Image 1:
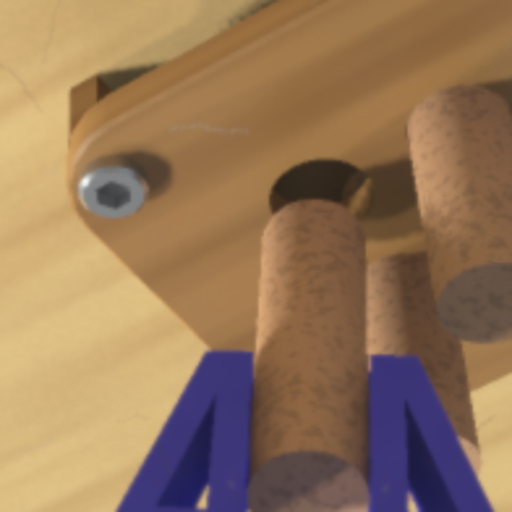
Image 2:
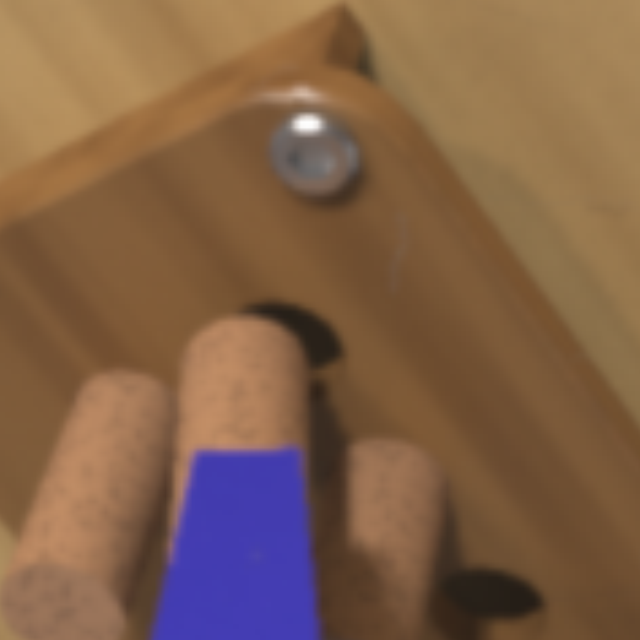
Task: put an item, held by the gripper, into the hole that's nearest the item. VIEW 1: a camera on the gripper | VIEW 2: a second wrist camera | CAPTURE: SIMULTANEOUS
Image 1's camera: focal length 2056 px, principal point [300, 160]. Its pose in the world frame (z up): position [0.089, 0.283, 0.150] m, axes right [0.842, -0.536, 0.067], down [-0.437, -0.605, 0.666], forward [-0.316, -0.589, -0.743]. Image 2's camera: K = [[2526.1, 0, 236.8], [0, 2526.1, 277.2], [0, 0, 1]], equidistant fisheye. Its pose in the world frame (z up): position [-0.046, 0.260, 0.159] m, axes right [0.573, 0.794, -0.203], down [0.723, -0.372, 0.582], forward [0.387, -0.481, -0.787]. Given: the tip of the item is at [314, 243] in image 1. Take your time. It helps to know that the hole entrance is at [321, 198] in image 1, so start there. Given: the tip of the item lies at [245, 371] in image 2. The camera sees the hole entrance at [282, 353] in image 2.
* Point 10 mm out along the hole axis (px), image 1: [330, 278]
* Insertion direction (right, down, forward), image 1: [-0.07, -0.67, 0.74]
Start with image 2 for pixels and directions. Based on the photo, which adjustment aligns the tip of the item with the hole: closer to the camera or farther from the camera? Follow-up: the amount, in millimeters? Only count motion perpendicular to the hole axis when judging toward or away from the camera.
0.3 mm farther
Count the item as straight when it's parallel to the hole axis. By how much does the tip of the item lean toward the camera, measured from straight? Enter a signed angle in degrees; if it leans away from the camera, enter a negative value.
-8°
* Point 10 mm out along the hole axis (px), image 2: [255, 440]
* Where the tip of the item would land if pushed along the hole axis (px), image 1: [311, 215]
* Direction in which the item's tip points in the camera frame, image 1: [0.02, -0.51, 0.86]
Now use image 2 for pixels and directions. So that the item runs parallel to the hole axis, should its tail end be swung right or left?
Left
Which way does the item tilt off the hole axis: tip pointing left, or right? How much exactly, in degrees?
9° left
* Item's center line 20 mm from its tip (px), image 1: [310, 381]
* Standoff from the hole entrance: 3.5 mm
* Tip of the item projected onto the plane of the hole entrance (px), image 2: [254, 341]
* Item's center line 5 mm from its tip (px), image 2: [243, 410]
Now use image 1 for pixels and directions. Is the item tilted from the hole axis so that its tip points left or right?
Right
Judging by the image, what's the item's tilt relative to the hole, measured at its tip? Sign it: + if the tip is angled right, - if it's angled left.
4°
